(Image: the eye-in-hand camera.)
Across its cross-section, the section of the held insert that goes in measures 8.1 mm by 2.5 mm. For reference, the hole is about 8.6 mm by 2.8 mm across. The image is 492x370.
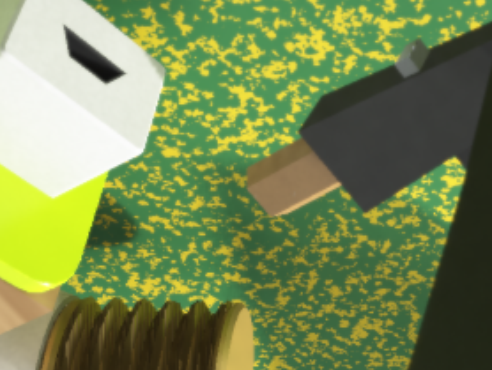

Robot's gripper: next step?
Swing the held insert's back end 3° down in the image and 2° farther from the camera, pivoting on its leading end. Twist it 20° counterclockwise, as seen from its back end. Shift the held insert 24.2 mm up in the image and 13.7 mm closer to the camera. Then push it straight in.
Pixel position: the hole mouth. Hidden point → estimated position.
(91, 59)
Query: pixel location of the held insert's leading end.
(262, 197)
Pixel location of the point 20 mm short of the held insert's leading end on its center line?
(380, 134)
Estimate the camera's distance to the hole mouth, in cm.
13.4 cm
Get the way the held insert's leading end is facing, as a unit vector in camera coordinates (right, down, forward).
[-0.79, 0.44, 0.43]
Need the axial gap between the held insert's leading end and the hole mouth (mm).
2.1
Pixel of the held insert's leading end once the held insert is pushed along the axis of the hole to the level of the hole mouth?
(249, 202)
